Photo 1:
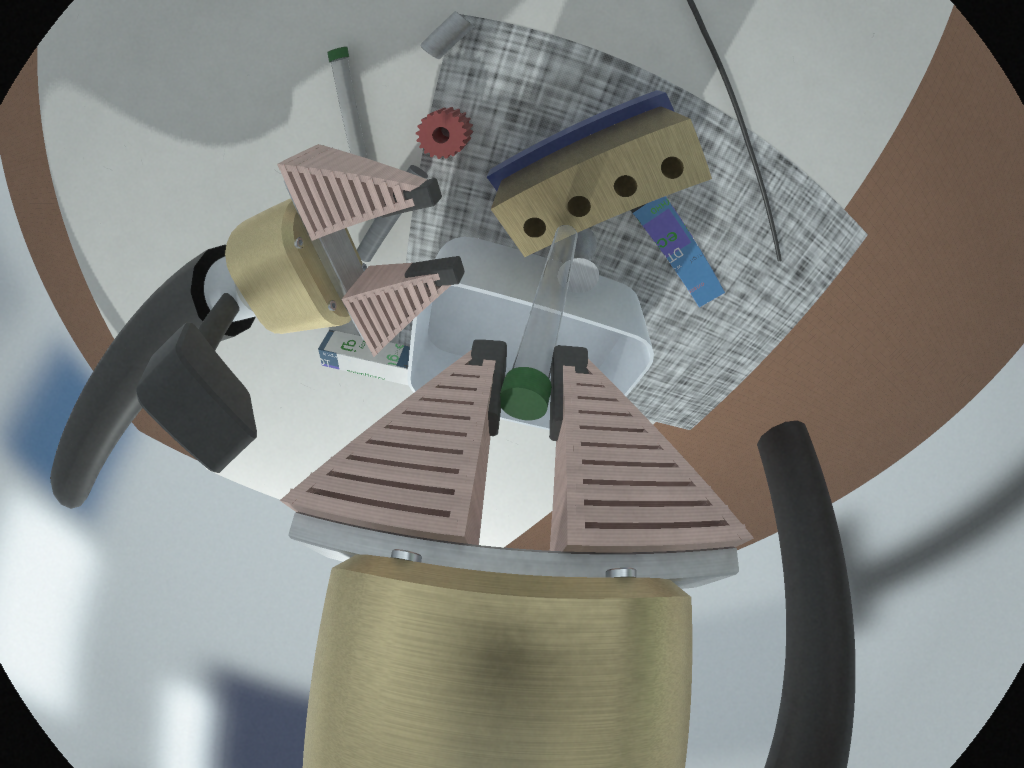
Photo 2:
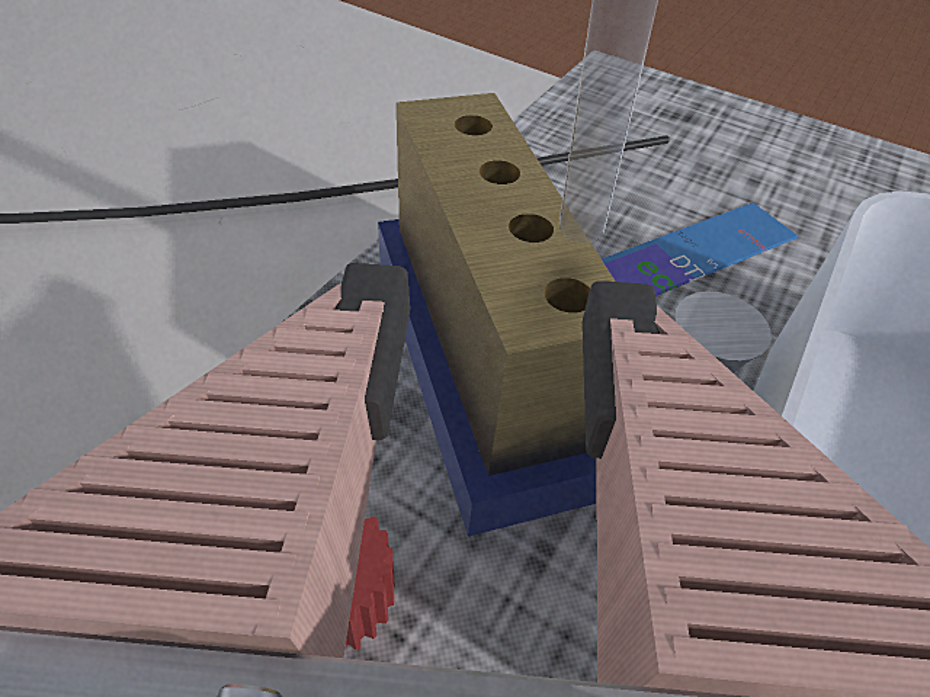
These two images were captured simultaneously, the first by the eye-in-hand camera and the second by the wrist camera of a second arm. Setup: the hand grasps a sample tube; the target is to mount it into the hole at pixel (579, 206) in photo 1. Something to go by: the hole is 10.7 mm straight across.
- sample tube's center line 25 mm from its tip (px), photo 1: (560, 258)
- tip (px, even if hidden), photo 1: (566, 234)
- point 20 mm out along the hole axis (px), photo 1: (582, 223)
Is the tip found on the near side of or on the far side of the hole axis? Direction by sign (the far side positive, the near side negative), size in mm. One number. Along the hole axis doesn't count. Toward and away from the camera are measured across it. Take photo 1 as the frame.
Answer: 10.2
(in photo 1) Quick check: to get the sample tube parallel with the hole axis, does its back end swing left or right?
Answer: right
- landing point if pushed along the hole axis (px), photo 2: (575, 251)
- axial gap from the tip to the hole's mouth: 7.0 mm
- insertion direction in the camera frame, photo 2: [-0.05, 0.66, 0.75]
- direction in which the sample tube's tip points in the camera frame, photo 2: [0.01, 0.56, 0.83]
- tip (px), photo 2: (581, 227)
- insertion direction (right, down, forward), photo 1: [0.08, -0.76, 0.65]
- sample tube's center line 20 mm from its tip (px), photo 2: (595, 154)
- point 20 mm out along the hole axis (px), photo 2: (543, 153)
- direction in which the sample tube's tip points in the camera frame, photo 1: [0.22, -0.72, 0.65]
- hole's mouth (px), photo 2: (531, 227)
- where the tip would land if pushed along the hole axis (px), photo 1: (565, 227)
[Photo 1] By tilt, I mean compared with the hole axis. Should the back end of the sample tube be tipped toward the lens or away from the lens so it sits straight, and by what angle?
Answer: Away from the lens, 3°
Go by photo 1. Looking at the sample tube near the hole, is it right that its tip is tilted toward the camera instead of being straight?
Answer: No
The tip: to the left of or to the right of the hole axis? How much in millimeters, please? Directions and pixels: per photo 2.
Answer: right, 11.2 mm
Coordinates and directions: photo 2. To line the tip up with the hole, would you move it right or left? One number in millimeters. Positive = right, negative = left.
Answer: -11.2
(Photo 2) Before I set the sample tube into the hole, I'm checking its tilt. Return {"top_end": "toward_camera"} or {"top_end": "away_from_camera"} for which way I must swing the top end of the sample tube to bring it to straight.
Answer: {"top_end": "away_from_camera"}
